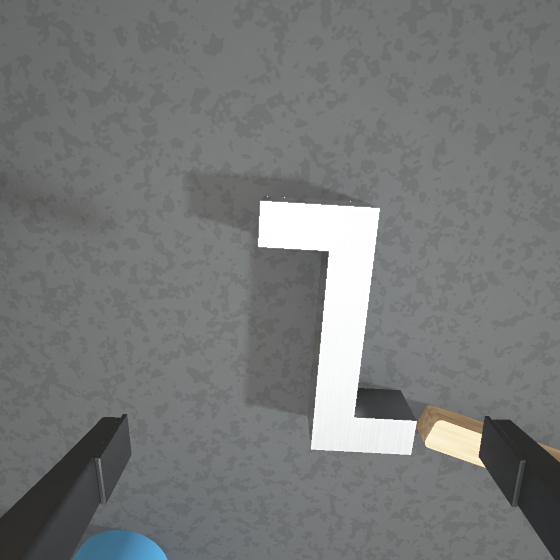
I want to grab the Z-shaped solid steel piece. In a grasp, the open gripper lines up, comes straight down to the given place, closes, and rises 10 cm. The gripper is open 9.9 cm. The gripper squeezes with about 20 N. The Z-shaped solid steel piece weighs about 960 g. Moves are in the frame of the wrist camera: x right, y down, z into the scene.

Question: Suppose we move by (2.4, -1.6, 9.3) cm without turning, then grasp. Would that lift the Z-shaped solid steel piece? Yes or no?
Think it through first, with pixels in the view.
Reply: Open fingertips: (244, 334) and (439, 335)
Their height above the table: 2.3 cm
Way in: clear.
The fingers overlap it by 0.7 cm from their tips.
Width at the pads: 2.1 cm
Once gripped, the pads press on it head-on.
Weight: about 960 g
Center of mass: (338, 327), 0.1 cm horizontally from the middle of where it's gripped
The pads can hold that.
Answer: Yes
